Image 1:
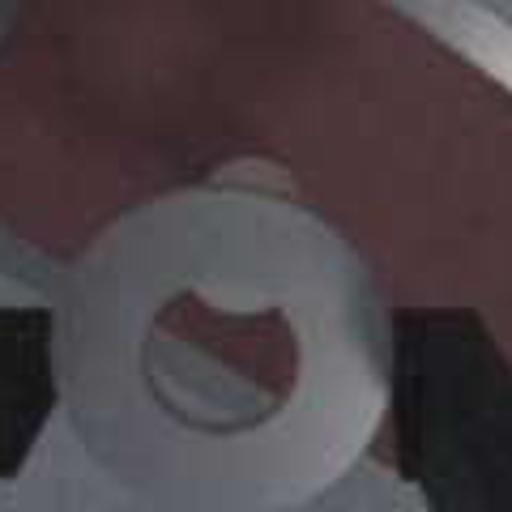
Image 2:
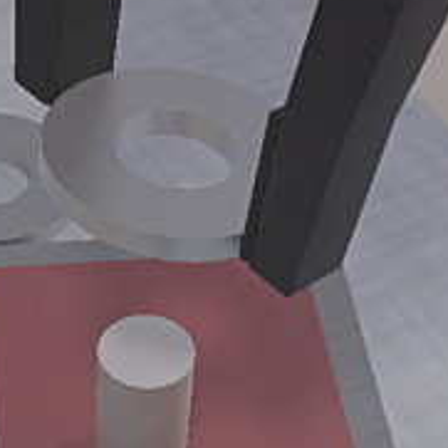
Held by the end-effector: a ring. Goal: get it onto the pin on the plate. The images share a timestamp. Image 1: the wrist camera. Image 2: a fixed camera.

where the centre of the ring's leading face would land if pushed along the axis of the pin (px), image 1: x=243, y=242
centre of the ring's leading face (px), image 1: x=222, y=348
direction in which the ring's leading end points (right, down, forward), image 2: [-0.14, 0.66, 0.74]

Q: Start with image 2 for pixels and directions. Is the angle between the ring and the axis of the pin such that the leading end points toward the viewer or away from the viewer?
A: toward

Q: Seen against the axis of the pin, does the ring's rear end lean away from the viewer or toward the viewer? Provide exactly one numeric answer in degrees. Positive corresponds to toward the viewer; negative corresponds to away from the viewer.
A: -4
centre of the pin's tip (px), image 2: x=146, y=350
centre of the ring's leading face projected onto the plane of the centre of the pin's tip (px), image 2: x=161, y=344
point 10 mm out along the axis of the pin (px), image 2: x=148, y=311

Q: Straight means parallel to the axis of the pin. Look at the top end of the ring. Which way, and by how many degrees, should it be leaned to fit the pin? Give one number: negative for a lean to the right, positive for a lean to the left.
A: +4°

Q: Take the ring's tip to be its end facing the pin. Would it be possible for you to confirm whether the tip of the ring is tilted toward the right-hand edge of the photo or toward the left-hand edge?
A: It is tilted toward the left-hand edge.
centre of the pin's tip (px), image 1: x=240, y=261
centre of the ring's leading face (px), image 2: x=173, y=173

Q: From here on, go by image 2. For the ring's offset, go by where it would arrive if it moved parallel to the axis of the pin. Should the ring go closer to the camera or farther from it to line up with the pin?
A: Closer

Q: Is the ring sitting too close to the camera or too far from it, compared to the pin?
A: Too far

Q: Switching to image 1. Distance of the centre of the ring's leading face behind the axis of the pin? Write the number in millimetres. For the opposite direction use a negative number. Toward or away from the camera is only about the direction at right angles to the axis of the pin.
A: -2.9

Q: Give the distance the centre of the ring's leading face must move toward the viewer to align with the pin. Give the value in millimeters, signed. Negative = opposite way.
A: -2.9
